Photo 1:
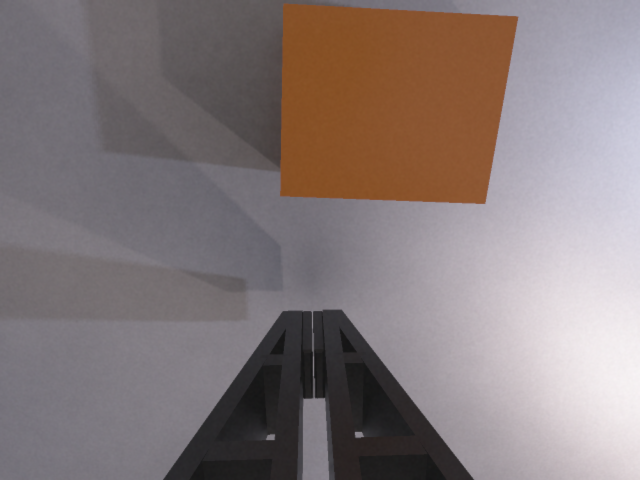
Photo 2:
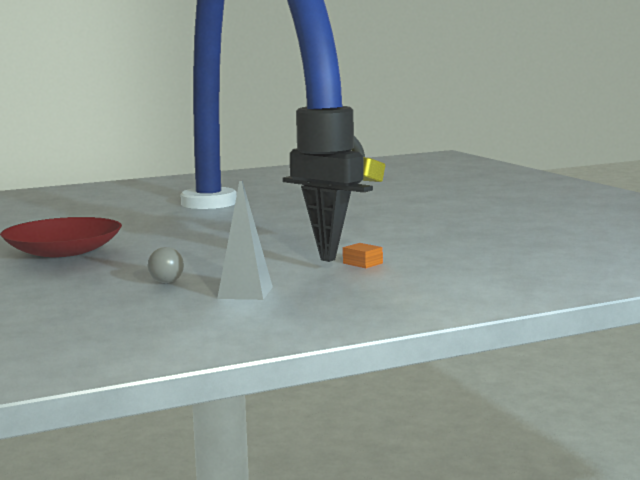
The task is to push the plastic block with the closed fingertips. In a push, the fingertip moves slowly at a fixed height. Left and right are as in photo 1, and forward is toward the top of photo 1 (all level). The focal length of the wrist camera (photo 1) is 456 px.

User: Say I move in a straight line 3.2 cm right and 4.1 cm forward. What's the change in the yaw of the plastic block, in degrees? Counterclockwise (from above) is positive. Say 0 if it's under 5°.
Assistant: 31

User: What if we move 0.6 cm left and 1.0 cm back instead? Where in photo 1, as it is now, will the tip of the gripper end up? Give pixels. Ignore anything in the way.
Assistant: [288, 370]
